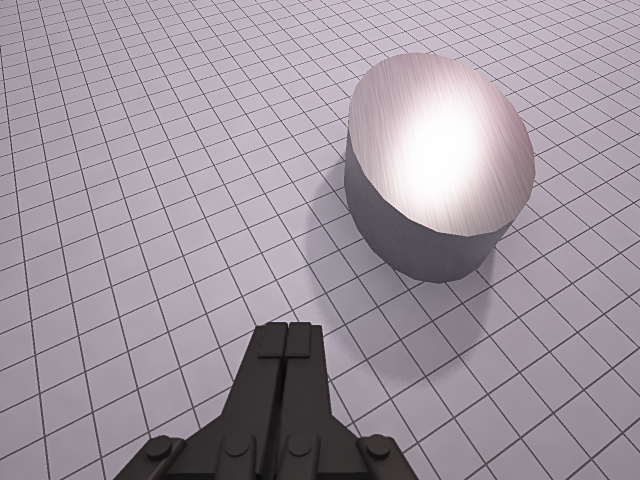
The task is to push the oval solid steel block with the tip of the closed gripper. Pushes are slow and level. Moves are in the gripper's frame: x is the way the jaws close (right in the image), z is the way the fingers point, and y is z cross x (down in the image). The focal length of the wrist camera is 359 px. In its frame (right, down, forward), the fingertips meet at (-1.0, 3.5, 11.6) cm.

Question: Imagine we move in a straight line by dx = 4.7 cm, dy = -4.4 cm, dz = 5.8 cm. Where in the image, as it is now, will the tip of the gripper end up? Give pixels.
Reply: (405, 181)

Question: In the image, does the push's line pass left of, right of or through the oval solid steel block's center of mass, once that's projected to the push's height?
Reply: Through it

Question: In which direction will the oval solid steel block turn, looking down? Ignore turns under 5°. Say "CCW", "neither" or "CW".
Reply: neither
